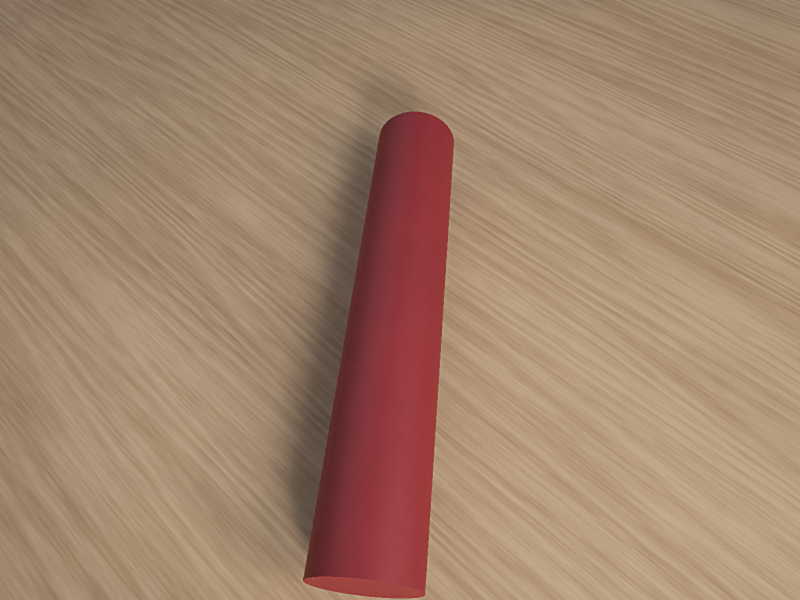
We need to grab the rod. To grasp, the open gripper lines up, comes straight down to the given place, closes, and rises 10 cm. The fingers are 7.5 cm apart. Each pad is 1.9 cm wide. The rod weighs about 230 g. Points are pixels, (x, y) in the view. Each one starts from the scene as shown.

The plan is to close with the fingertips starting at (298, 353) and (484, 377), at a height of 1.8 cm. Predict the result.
It's held firmly, and lifts cleanly.

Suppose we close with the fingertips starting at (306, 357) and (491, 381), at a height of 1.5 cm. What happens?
It's held firmly, and lifts cleanly.

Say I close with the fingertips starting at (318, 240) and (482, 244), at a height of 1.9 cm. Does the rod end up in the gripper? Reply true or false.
true

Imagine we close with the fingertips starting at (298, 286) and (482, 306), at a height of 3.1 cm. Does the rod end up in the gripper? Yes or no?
No

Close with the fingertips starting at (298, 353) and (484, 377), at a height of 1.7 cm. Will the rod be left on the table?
No.

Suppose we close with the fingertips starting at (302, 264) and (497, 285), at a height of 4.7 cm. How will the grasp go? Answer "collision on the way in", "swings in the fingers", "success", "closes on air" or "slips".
closes on air

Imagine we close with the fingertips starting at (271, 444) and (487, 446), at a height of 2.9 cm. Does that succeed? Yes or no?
No

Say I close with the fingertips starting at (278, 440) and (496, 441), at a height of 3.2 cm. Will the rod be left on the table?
Yes
